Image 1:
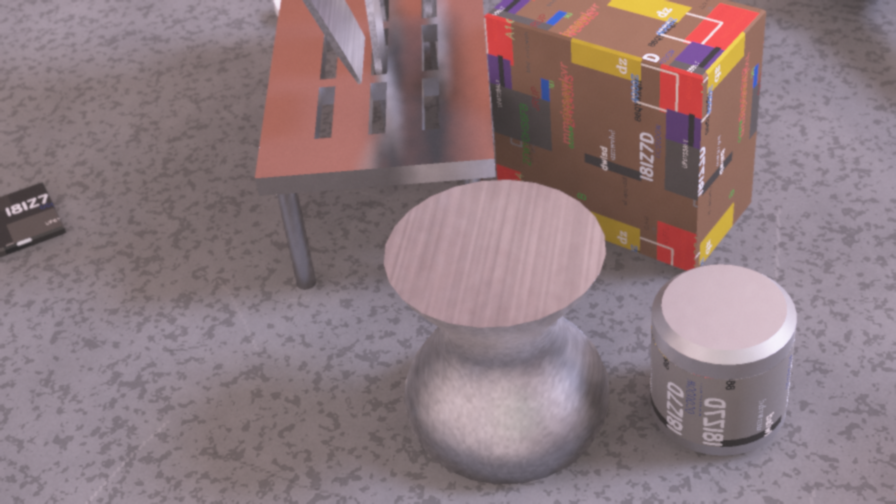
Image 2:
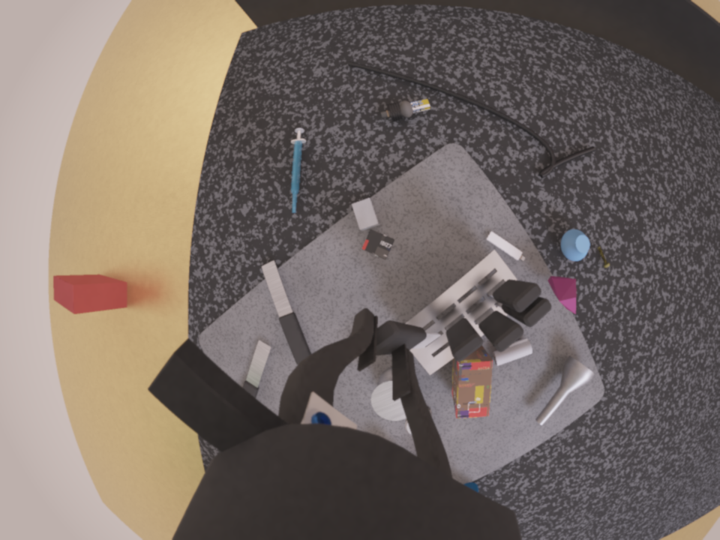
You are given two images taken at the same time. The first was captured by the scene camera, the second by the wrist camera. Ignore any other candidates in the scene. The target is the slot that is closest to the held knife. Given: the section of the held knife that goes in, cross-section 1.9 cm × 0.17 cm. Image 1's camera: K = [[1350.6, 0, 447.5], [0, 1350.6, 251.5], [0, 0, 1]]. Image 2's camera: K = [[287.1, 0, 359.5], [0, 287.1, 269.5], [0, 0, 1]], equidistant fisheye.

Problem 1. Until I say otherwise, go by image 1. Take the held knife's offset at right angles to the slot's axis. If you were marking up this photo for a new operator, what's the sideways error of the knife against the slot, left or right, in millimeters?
Left, 2.1 mm
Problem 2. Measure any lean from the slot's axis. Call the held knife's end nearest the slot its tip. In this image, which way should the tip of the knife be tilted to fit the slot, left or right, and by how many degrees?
Left, 20 degrees
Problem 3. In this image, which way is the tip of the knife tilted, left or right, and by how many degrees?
Right, 20 degrees
